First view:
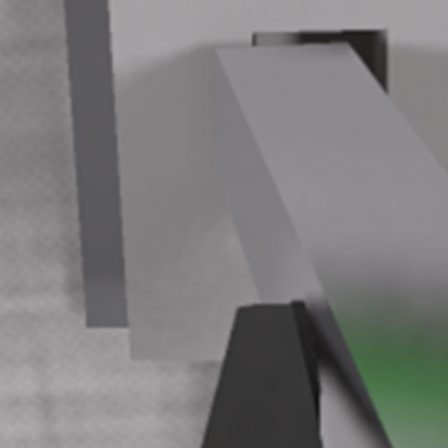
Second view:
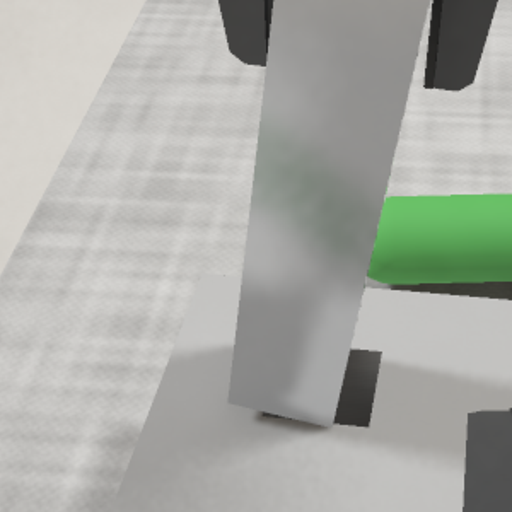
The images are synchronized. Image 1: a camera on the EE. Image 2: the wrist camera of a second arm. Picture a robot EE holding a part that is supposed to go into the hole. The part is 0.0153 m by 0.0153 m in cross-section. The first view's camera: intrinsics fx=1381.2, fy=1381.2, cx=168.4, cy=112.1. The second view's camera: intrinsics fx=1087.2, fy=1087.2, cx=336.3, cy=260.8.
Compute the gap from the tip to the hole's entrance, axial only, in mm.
2 mm
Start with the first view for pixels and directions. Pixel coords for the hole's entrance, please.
(320, 95)
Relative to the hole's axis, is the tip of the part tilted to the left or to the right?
left
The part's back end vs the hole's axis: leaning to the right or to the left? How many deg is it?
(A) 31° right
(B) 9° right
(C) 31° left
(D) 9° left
B
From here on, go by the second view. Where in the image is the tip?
(291, 375)
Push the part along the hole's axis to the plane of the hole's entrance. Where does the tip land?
(291, 384)
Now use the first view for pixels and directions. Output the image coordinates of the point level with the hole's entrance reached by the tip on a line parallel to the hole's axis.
(280, 104)
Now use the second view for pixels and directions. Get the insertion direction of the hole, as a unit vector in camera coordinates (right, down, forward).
[0.02, 0.77, 0.64]
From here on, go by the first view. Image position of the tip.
(280, 108)
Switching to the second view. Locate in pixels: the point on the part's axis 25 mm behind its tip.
(312, 255)
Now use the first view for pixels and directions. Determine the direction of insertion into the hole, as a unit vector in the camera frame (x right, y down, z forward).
[0.07, -0.29, 0.95]
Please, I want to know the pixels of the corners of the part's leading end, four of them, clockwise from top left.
(215, 48), (347, 42), (343, 165), (215, 173)
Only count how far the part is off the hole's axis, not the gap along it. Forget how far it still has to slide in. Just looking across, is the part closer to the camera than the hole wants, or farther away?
farther away
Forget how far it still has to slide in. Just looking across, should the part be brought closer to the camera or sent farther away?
closer
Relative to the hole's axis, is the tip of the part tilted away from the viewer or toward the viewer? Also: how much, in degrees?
toward, 4°
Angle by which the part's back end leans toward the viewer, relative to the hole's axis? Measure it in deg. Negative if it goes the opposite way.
-4
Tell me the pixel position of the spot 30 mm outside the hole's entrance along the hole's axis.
(331, 182)
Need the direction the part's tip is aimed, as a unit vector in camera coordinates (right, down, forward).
[-0.10, -0.34, 0.93]
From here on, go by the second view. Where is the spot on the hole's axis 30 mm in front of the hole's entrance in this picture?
(318, 223)
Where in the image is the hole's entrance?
(323, 383)
